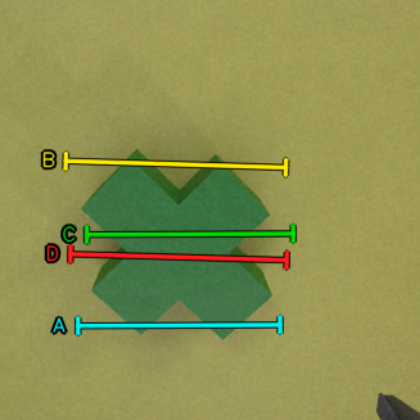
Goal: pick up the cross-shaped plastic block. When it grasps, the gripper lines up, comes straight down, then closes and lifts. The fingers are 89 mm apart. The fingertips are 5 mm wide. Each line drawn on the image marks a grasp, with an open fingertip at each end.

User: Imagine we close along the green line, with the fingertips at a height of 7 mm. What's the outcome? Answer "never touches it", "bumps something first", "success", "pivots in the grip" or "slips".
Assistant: success
